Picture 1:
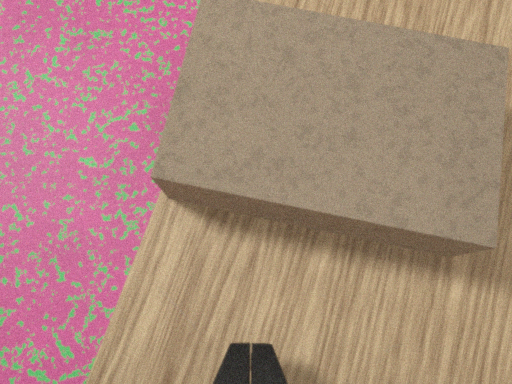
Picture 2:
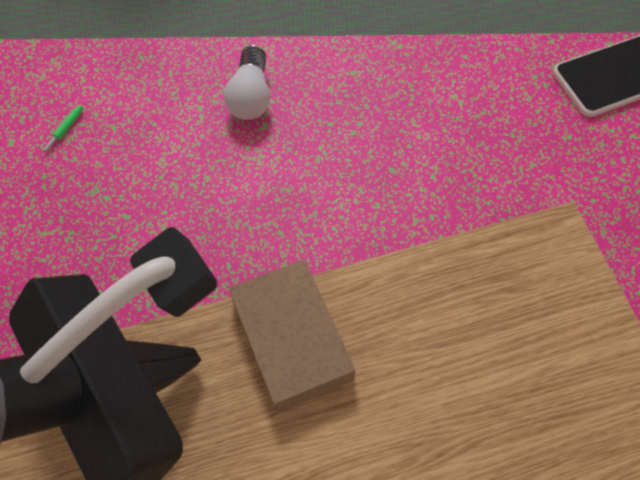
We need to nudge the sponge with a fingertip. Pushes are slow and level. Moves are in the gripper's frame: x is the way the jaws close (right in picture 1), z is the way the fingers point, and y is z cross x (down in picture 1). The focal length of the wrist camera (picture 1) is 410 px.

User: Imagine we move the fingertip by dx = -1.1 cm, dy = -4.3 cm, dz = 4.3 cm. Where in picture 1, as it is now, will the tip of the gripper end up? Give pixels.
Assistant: (223, 162)

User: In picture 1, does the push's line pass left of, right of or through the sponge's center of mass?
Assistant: Left of it

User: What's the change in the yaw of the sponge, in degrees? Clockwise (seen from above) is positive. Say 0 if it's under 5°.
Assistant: 14
